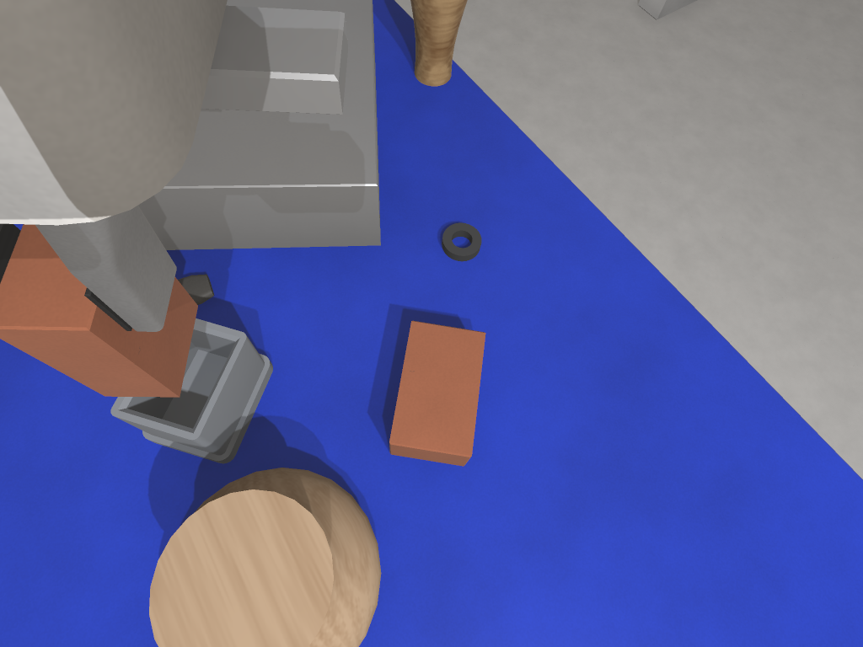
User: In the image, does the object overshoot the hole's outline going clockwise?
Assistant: No.
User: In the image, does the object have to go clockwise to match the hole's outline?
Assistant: Yes.
